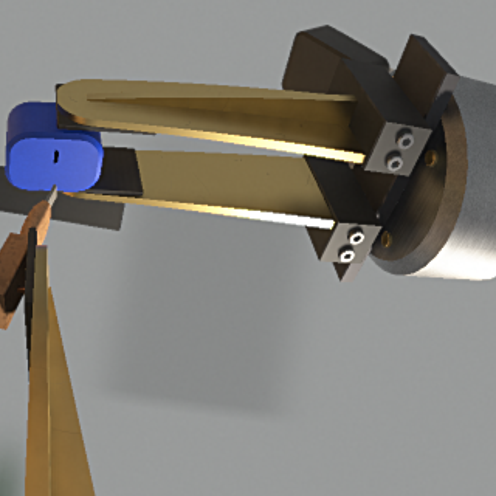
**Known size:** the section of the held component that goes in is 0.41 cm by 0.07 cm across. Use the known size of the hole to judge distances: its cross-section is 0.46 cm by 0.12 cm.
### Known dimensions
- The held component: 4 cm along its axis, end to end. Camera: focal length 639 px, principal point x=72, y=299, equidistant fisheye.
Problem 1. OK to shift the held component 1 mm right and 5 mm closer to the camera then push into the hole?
No. That move goes the wrong way. Tilt the held component's rear end 19° right and 4° farther from the camera, pivoting on its tip. Turn it 5° clockwise, as seen from its rear end. Move the held component 1 mm right and 5 mm farther from the camera. Then slide it straight in.
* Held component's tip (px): x=55, y=190
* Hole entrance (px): x=56, y=156
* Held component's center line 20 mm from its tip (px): x=27, y=243
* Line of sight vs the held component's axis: 40°
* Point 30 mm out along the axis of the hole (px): x=60, y=235
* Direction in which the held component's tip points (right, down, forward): [0.28, -0.69, 0.67]
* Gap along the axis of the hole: 20 mm
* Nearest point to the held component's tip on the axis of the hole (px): x=58, y=206
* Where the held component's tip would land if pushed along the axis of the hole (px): x=53, y=141
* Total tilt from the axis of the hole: 19°
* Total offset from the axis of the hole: 5 mm
